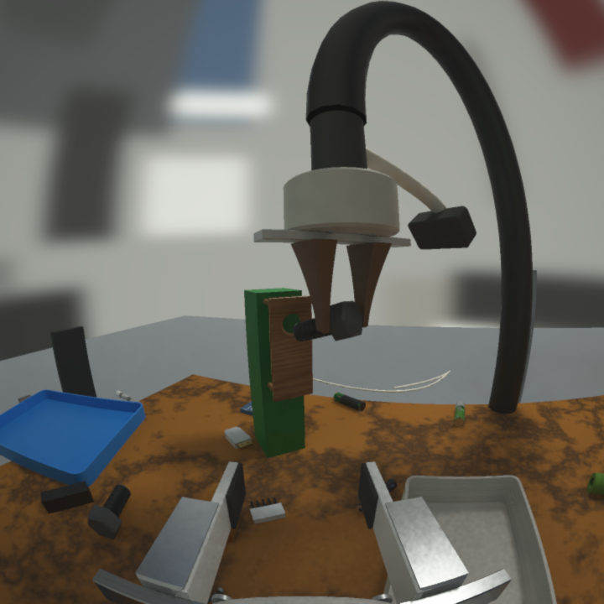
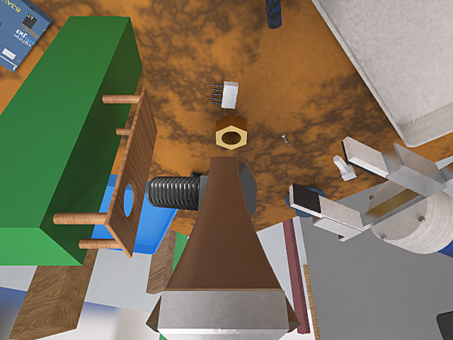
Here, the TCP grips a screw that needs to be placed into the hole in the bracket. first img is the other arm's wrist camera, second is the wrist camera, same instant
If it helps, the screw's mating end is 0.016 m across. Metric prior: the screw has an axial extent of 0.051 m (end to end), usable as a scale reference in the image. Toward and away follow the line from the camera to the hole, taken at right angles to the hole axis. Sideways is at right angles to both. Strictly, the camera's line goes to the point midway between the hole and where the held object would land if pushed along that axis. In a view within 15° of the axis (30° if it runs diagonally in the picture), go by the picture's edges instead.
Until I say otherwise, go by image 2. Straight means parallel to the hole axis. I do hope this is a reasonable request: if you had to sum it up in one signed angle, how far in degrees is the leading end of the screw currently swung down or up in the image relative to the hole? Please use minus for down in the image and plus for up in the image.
+2.5°

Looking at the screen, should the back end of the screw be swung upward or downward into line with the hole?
upward

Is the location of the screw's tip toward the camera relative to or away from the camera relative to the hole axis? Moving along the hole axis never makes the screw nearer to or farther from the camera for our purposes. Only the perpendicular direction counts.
Away

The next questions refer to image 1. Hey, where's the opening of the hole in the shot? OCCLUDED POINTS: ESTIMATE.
(292, 323)

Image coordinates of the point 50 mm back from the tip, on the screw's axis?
(353, 318)

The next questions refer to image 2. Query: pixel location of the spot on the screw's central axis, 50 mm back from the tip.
(243, 195)

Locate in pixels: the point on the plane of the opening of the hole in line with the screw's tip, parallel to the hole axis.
(132, 191)

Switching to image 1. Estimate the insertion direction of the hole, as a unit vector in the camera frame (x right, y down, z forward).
[-0.43, -0.10, 0.90]

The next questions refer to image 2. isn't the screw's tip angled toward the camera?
no

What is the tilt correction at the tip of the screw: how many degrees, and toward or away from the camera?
31.8° toward the camera

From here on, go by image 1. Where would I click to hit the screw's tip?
(299, 332)

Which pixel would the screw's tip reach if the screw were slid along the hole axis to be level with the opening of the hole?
(293, 329)

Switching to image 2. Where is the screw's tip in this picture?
(157, 191)

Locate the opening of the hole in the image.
(130, 200)
